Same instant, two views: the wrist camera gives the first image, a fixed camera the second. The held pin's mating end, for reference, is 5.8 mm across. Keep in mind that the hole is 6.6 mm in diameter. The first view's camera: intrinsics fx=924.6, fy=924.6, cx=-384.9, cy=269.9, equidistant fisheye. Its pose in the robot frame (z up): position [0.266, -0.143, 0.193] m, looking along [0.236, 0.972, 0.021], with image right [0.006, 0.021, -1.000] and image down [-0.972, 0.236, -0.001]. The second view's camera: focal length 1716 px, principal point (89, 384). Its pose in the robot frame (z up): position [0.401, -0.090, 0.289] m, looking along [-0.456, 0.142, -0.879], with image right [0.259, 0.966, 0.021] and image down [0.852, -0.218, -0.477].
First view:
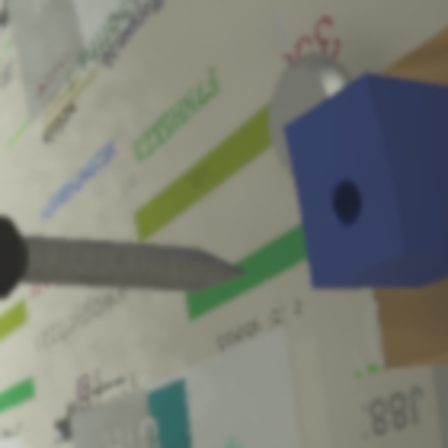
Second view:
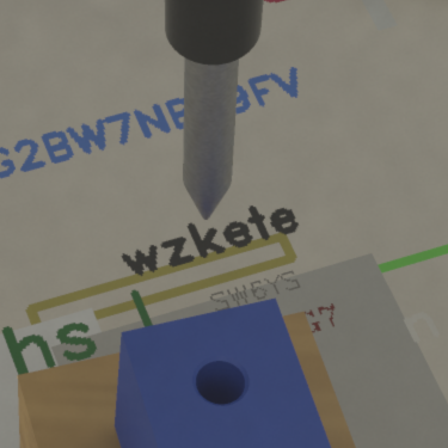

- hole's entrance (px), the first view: (344, 203)
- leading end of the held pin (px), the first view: (242, 272)
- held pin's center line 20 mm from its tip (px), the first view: (126, 265)
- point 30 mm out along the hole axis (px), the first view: (192, 196)
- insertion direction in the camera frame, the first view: [1.00, 0.00, -0.02]
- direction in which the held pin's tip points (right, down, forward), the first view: [1.00, 0.05, 0.04]
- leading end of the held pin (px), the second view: (205, 216)
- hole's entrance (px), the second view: (220, 380)
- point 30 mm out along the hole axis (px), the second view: (243, 258)
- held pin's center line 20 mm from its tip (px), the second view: (209, 124)
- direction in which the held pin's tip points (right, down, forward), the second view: [0.04, 0.44, 0.90]
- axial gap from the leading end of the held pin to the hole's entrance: 23.8 mm
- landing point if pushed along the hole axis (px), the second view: (191, 315)
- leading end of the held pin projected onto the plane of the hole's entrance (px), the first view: (360, 272)
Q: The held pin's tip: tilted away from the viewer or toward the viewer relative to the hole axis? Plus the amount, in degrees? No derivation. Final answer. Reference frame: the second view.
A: 3 degrees away
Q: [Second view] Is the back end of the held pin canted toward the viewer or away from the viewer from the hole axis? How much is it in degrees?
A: 3 degrees toward
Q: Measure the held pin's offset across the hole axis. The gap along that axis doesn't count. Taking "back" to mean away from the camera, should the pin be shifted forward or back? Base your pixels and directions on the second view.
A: forward
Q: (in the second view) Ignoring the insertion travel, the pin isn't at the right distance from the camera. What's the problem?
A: It's too far from the camera.
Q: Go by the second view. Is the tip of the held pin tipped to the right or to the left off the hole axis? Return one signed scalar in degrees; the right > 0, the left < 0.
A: 3
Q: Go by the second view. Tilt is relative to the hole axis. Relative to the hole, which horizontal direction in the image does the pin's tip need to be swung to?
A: Left
